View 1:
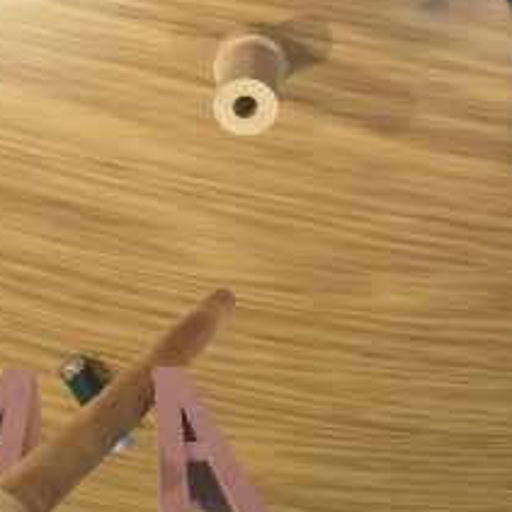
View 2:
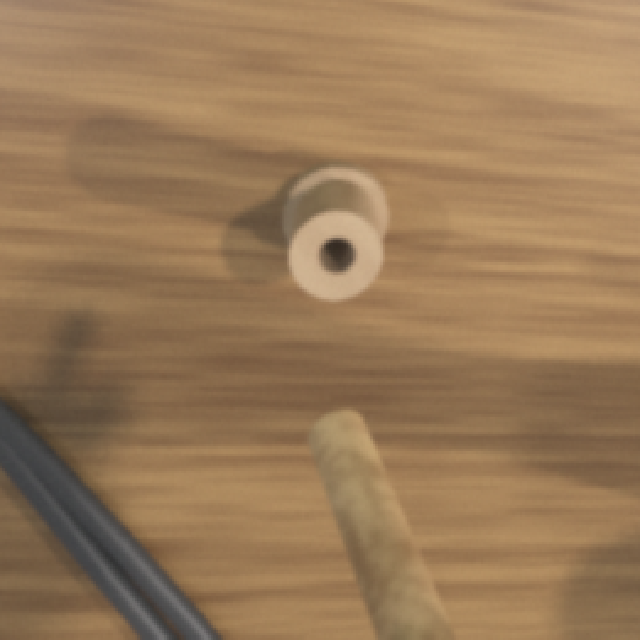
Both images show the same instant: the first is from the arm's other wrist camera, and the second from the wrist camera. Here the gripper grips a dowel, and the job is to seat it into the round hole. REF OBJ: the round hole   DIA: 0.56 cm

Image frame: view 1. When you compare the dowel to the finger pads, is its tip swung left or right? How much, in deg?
Right, 26.2°
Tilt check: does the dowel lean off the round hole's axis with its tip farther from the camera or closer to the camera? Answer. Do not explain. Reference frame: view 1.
Farther
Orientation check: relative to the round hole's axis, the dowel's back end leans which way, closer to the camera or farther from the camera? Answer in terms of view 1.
Closer
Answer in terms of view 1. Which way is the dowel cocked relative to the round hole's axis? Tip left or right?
Right
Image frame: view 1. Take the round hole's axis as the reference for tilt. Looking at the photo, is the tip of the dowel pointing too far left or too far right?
It's pointing too far right.
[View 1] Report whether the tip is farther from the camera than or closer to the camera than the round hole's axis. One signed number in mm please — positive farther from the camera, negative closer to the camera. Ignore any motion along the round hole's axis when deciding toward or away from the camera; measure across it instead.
2.3
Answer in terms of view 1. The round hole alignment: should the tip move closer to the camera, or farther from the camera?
Closer
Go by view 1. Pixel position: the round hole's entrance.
x=245, y=107
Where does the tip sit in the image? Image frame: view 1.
x=221, y=301
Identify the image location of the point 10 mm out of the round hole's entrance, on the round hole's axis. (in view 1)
x=242, y=130
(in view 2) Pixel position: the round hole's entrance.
x=336, y=255
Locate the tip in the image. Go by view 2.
x=334, y=427
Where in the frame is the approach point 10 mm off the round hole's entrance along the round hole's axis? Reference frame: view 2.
x=336, y=277
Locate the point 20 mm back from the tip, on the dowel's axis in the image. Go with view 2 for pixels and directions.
x=403, y=605
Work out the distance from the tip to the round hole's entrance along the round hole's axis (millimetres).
59.0 mm
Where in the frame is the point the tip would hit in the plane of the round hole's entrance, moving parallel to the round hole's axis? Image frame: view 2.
x=334, y=241
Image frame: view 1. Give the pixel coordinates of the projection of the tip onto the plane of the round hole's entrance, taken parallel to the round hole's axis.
x=246, y=116
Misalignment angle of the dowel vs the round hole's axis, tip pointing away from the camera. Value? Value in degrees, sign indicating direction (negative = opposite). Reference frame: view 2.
-18.2
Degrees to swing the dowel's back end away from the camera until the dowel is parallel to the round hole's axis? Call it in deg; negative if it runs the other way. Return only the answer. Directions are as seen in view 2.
-18.2
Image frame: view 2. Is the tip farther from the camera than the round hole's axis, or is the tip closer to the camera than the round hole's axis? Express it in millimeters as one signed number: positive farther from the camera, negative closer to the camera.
-2.3
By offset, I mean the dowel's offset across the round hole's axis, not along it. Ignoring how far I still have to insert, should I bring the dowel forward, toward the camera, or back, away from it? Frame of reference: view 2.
I should bring it back.
